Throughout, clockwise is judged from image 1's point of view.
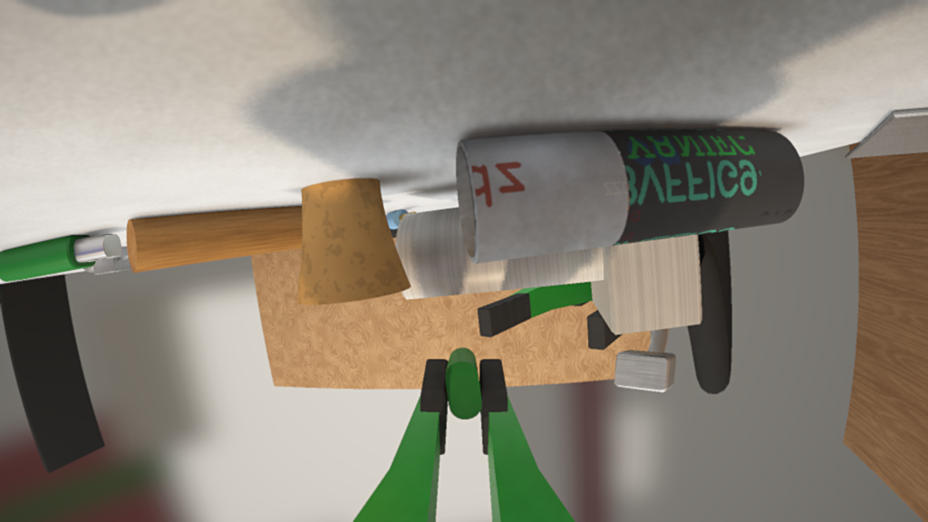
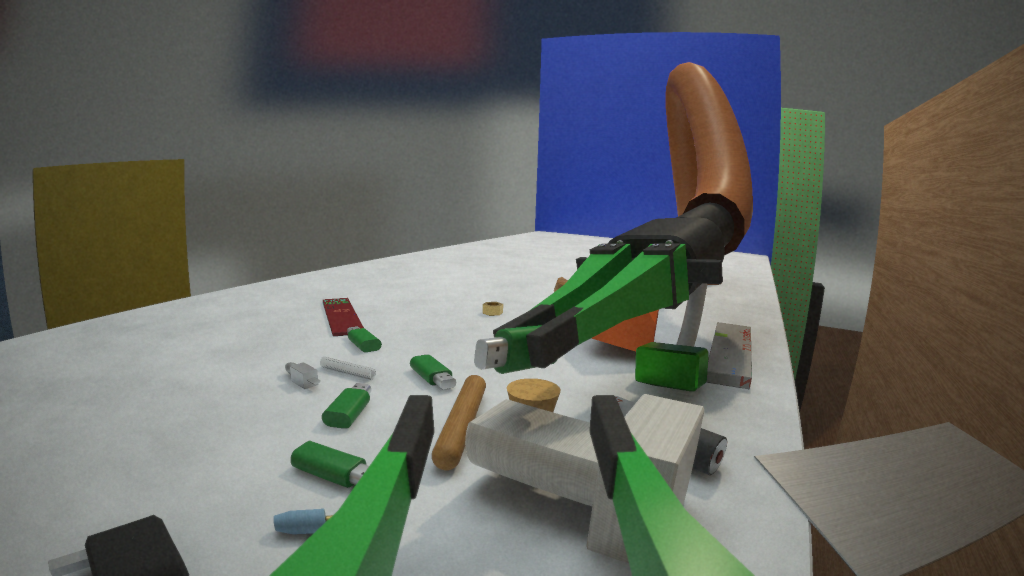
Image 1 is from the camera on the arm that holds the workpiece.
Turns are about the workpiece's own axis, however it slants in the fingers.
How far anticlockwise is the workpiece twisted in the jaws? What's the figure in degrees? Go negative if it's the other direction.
7
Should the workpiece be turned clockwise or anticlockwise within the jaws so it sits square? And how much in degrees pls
Clockwise, 7 degrees
